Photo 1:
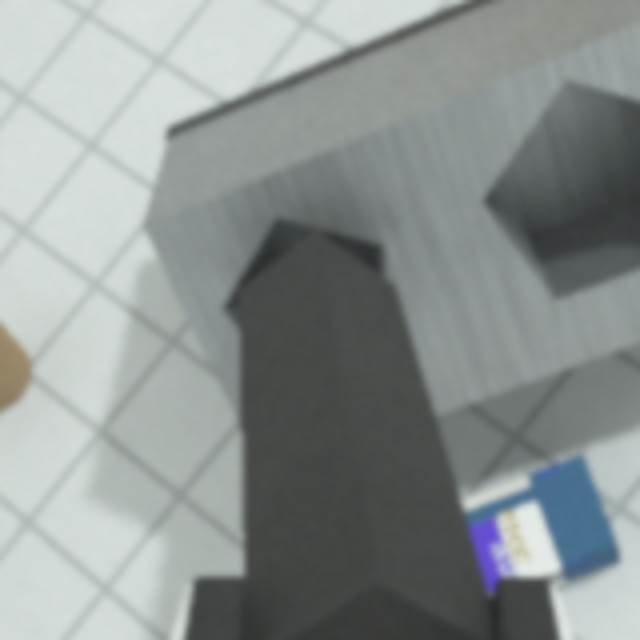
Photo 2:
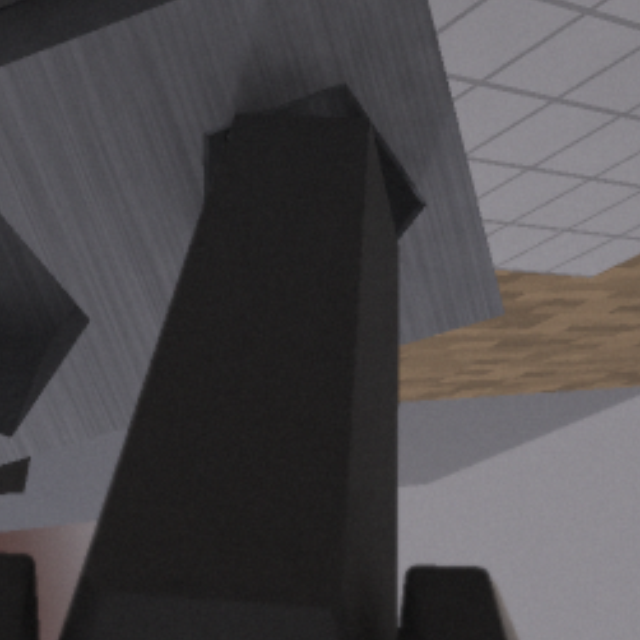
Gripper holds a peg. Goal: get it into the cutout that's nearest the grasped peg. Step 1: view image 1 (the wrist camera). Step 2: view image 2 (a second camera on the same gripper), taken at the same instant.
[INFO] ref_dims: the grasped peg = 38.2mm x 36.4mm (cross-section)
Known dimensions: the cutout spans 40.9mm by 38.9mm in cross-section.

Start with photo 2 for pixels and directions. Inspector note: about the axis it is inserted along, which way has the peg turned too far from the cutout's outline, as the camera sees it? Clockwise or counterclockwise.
clockwise
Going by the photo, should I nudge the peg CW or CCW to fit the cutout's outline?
Nudge it 21° CCW.
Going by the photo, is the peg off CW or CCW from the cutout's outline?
It's off 21° CW.
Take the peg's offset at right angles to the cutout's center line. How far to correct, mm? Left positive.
-1.1 mm
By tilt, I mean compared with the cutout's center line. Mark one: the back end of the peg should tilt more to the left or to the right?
right
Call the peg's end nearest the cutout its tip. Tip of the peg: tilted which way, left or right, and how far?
3° to the right
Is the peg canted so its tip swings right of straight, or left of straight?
Right
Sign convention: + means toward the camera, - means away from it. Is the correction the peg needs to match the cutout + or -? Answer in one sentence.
The correction is -.
